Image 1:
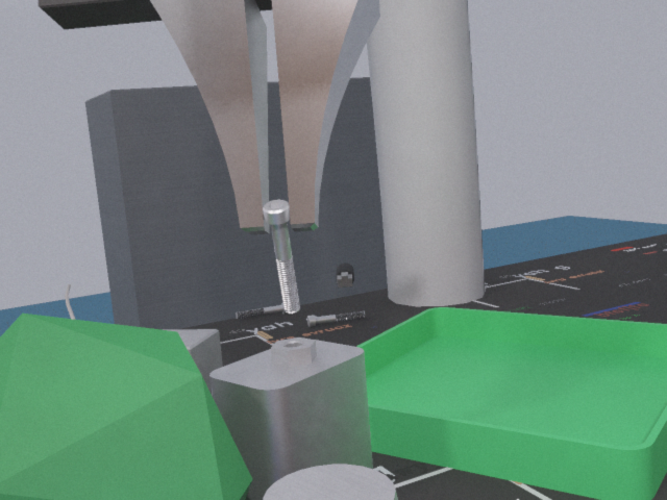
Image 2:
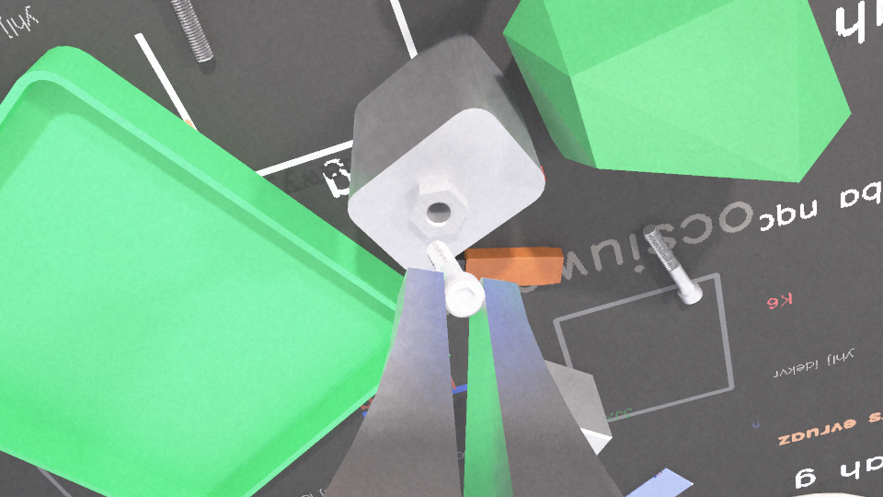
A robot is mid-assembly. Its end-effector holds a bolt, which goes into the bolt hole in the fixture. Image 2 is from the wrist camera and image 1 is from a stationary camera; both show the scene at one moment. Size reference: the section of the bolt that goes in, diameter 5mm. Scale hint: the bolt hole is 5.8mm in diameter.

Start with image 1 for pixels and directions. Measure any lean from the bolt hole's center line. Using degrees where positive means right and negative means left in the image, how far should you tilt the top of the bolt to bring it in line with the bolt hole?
3°
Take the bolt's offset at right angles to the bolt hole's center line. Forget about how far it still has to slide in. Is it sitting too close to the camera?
No
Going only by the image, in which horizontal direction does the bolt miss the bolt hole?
Rightward
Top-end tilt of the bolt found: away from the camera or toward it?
The top end is tilted 22° toward the camera.
